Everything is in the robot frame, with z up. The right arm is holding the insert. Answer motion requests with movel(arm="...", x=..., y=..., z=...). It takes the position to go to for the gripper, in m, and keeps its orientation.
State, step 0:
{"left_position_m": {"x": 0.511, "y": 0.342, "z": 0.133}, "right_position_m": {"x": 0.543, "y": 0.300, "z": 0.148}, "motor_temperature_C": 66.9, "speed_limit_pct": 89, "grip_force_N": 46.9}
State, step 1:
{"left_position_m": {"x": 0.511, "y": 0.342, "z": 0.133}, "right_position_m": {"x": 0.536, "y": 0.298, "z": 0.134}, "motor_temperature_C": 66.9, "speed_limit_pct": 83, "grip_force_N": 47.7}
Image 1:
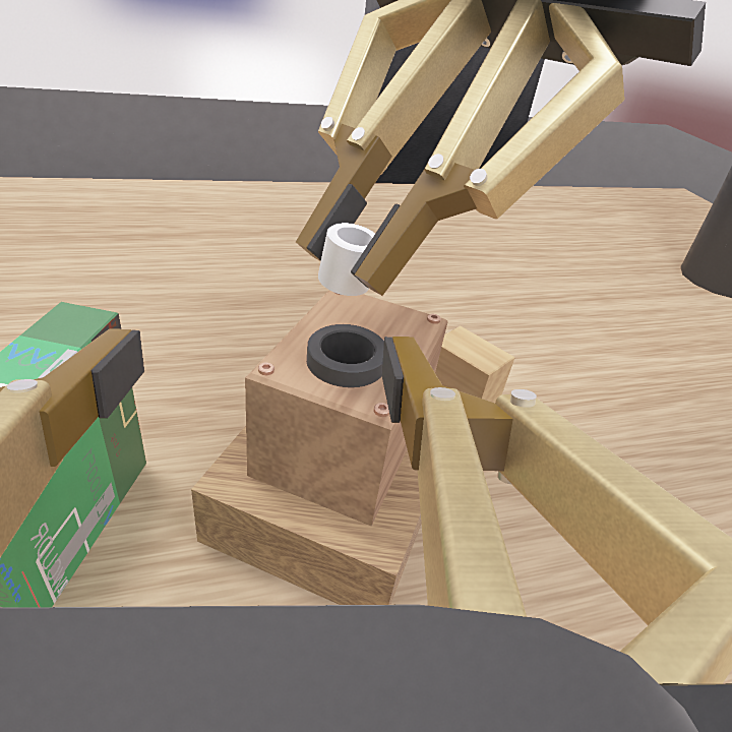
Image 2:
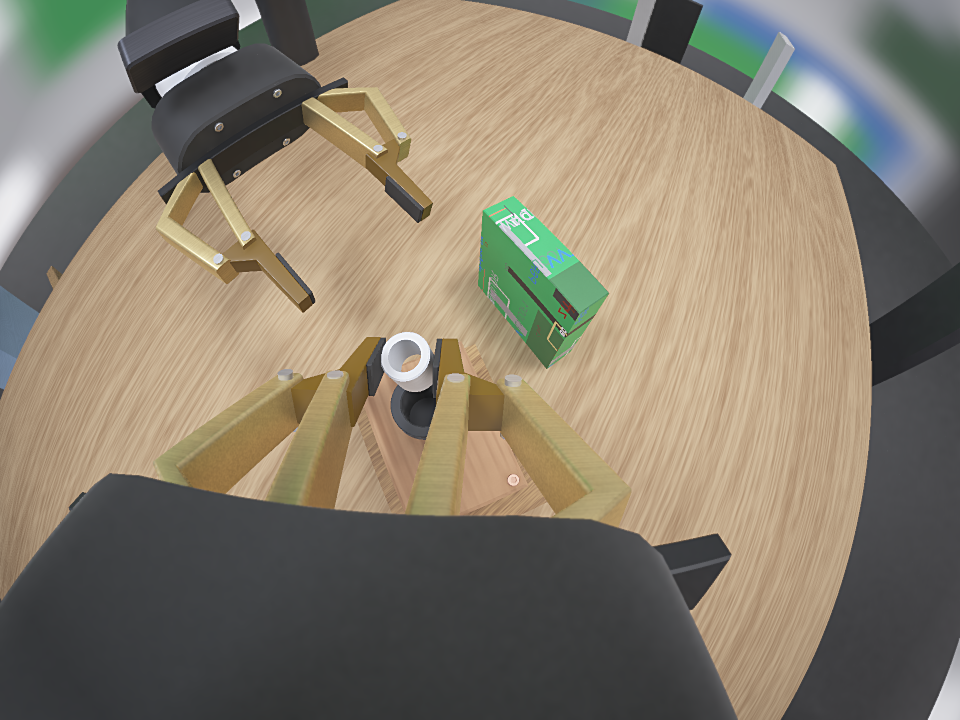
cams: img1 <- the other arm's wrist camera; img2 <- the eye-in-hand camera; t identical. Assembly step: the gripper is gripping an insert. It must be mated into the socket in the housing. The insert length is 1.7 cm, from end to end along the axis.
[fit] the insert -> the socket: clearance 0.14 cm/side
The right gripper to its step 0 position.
movel(arm="right", x=0.543, y=0.300, z=0.148)

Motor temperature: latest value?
66.9 C

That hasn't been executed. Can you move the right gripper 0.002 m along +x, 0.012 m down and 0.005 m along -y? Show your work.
Now at {"x": 0.536, "y": 0.298, "z": 0.134}
Move by {"x": 0.002, "y": -0.005, "z": -0.012}
x: 0.536 + 0.002 = 0.538
y: 0.298 - 0.005 = 0.293
z: 0.134 - 0.012 = 0.122
=> movel(arm="right", x=0.538, y=0.293, z=0.122)
